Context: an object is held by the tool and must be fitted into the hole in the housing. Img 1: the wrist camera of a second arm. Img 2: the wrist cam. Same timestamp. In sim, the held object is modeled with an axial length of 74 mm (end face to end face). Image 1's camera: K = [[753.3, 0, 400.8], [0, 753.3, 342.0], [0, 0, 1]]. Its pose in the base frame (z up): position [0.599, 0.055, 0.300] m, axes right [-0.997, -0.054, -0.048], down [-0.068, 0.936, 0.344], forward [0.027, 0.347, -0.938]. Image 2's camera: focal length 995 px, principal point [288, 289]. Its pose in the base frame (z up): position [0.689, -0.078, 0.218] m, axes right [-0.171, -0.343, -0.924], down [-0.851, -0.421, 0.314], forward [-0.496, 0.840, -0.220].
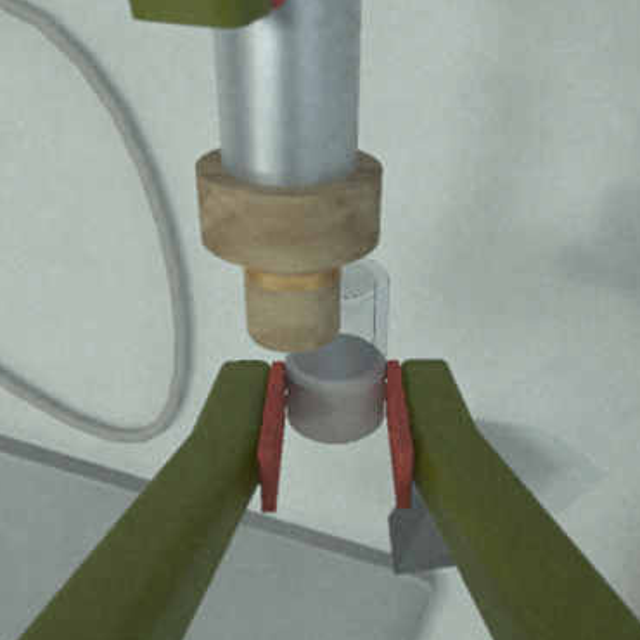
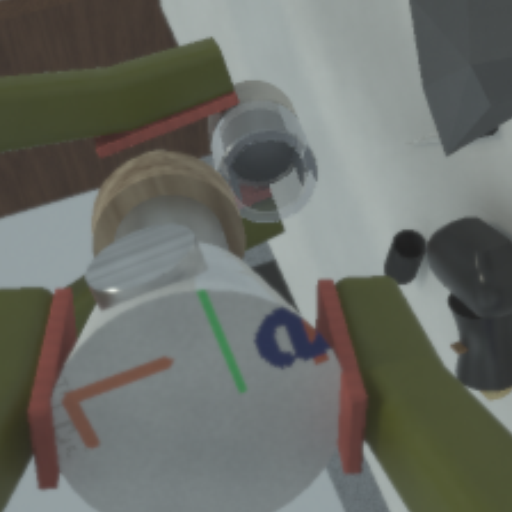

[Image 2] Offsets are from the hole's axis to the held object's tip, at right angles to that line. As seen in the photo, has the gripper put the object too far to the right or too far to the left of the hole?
It has put it too far to the left.
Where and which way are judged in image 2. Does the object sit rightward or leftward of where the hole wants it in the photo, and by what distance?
Leftward, 20 mm
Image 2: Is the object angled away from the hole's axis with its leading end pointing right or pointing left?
left
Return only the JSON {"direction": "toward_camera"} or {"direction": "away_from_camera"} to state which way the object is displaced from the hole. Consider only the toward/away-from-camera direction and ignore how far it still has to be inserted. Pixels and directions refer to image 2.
{"direction": "toward_camera"}
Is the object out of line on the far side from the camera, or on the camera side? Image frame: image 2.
On the camera side, 3 mm.
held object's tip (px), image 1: [294, 330]
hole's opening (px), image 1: [335, 276]
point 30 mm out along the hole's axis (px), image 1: [334, 102]
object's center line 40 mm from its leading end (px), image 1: [288, 51]
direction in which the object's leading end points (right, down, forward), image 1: [-0.05, 0.86, 0.50]
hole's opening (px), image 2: [268, 177]
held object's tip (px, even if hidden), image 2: [159, 185]
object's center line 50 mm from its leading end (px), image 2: [183, 321]
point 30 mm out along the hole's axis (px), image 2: [289, 248]
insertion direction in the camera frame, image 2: [-0.13, -0.48, 0.87]
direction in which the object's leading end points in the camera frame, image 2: [-0.18, -0.48, 0.86]
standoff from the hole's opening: 1 mm
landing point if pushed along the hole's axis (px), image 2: [159, 182]
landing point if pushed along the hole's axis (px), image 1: [294, 336]
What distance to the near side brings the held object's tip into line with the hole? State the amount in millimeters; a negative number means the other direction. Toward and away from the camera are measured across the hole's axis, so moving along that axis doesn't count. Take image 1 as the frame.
-19
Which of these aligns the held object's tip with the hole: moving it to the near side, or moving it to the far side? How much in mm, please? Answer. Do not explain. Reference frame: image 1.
far side, 19 mm
